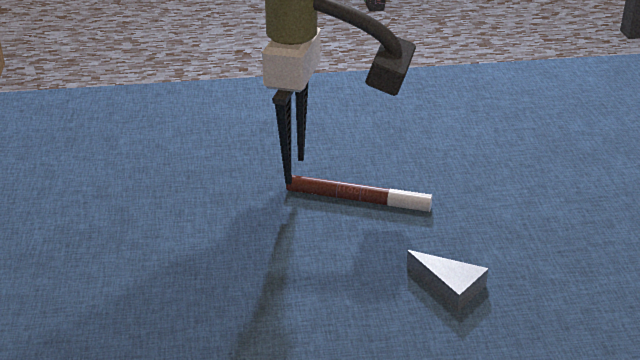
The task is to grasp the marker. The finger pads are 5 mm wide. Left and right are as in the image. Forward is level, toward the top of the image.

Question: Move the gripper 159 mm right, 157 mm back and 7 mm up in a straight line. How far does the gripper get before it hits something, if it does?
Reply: All the way
